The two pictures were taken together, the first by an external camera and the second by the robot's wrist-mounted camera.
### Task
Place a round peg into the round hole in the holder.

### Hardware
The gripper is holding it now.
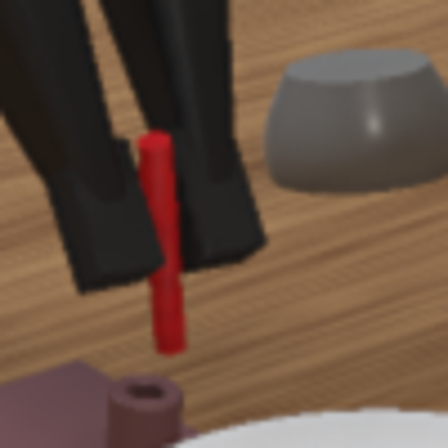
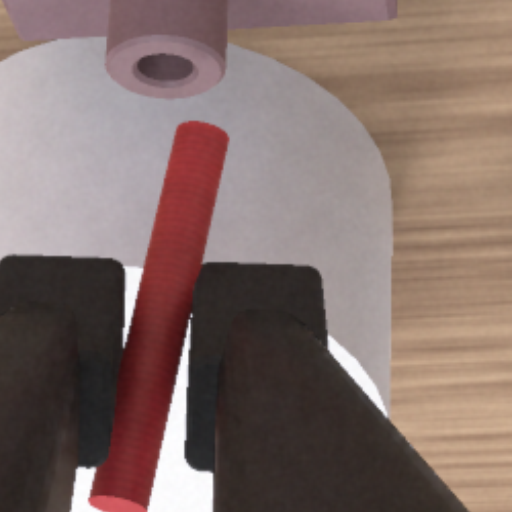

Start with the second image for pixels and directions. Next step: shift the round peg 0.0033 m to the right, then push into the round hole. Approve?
No. That move goes the wrong way. Tilt the round peg's rear end 9° to the right, pivoting on its tip. Move the round peg 0.0033 m to the left. Then push it straight in.

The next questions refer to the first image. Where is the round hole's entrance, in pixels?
[146, 389]

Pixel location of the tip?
[170, 346]

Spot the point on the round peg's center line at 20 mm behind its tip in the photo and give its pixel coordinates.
[159, 215]

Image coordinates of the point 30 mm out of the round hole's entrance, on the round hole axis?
[159, 183]

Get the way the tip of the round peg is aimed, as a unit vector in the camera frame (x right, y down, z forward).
[0.03, 0.79, 0.62]

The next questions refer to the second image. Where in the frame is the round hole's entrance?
[165, 71]

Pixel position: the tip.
[202, 134]

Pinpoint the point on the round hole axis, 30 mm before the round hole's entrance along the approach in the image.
[144, 421]

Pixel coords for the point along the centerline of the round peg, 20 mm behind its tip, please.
[149, 365]

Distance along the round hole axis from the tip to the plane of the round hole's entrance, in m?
0.0058 m

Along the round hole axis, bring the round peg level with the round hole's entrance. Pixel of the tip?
[205, 72]

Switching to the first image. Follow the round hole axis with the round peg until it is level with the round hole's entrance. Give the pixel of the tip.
[168, 385]

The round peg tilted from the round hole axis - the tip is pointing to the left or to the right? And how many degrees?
right, 7°
